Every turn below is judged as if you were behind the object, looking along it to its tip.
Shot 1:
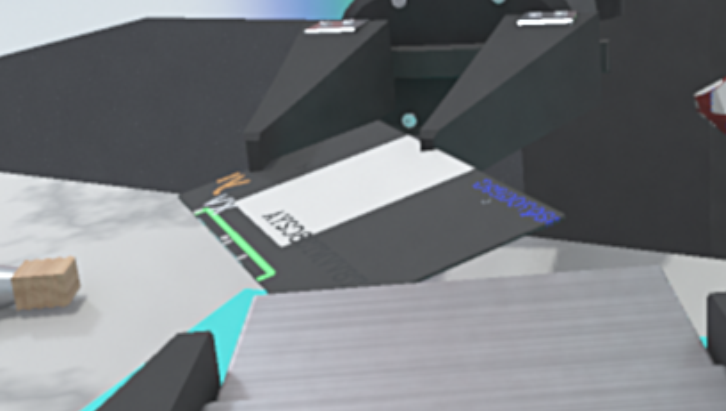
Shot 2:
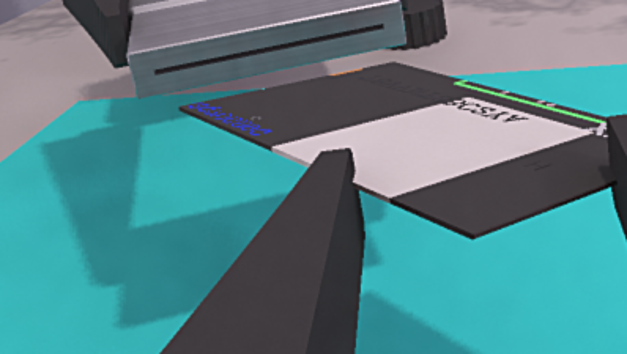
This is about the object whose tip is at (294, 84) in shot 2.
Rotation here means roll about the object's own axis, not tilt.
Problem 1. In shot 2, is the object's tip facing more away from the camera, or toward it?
Away

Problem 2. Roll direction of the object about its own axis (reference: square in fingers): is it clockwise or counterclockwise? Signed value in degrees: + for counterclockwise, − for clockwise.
-8
